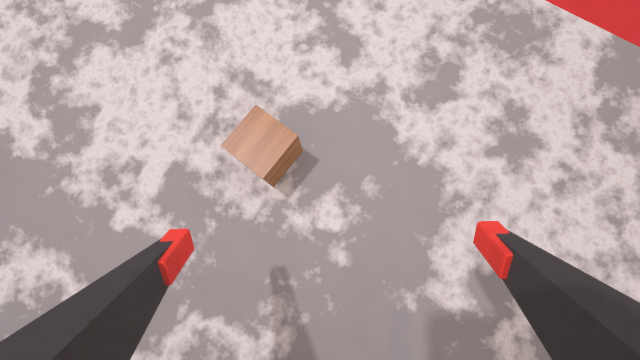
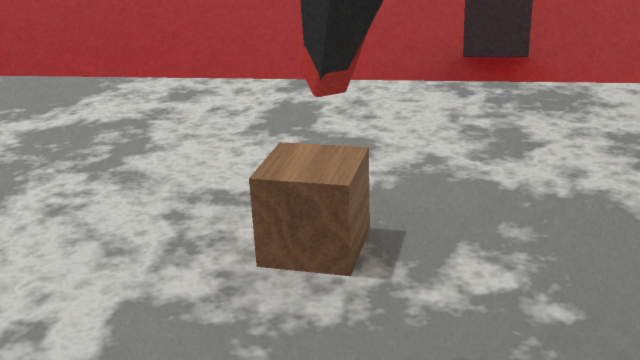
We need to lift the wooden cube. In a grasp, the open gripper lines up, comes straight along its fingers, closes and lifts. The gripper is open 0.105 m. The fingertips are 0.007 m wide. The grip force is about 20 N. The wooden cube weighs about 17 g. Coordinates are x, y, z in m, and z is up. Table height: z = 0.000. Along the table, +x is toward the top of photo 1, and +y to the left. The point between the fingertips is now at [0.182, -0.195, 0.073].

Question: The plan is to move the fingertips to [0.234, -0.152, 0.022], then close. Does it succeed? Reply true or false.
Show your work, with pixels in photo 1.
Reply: Open fingertips: [168, 146] and [348, 140]
Their height above the table: 0.022 m
Way in: clear.
The fingers overlap it by 0.013 m from their tips.
Width at the pads: 0.042 m
Once gripped, the pads press on it head-on.
Weight: about 17 g
Center of mass: [265, 148]
The pads can hold that.
Answer: true

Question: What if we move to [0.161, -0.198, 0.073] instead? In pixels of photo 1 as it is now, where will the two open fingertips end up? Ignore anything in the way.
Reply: [197, 297] and [489, 292]

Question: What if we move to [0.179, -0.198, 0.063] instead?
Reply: [210, 245] and [470, 239]
